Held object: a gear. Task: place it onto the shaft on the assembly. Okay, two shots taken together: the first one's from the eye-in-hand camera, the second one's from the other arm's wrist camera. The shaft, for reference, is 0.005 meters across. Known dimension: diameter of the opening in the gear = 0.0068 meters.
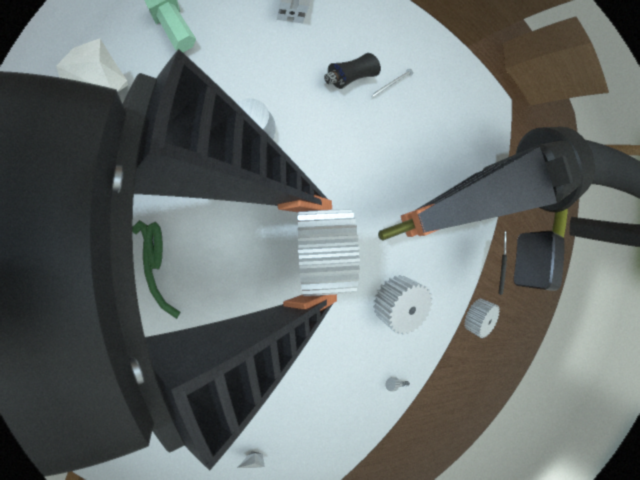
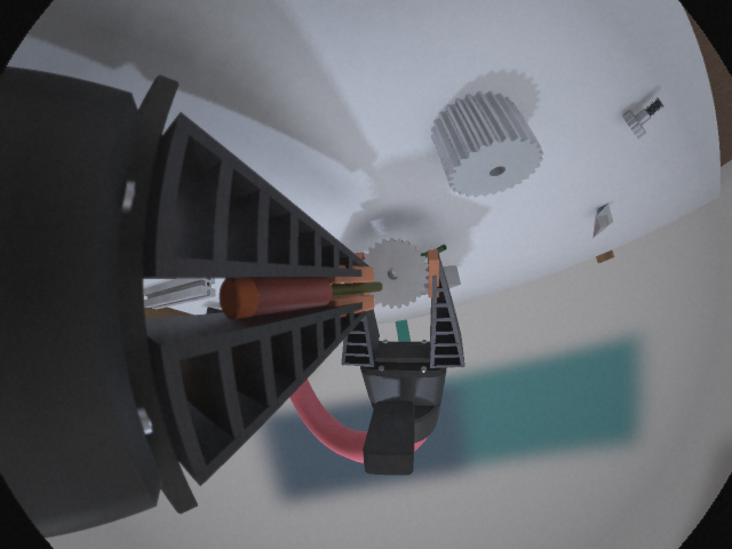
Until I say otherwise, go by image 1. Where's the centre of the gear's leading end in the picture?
(351, 250)
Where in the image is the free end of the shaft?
(379, 236)
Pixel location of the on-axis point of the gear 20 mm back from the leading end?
(309, 253)
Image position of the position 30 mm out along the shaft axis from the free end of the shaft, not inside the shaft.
(317, 258)
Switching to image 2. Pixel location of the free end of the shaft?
(379, 286)
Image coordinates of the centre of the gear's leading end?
(393, 273)
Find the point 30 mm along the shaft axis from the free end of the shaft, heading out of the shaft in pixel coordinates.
(400, 284)
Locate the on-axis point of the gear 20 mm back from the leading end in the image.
(397, 271)
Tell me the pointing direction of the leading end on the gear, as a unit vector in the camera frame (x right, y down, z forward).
[-0.22, 0.05, -0.97]
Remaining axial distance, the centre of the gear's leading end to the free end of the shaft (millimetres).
13.1 mm
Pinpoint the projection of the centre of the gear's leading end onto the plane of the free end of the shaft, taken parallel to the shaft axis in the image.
(383, 273)
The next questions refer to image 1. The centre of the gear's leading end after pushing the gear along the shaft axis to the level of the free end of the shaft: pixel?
(376, 241)
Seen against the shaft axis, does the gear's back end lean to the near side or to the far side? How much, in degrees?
far side, 2°
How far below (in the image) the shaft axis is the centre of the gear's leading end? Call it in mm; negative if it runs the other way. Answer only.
1.9
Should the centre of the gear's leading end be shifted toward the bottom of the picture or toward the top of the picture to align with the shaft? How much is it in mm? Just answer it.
up, 1.9 mm
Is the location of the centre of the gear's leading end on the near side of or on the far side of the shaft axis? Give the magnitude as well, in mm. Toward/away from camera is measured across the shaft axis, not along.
far side, 6.9 mm
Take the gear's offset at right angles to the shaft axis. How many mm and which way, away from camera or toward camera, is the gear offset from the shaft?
6.9 mm away from the camera.
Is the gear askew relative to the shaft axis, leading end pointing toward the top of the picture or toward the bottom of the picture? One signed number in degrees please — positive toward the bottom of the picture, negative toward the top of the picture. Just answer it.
16
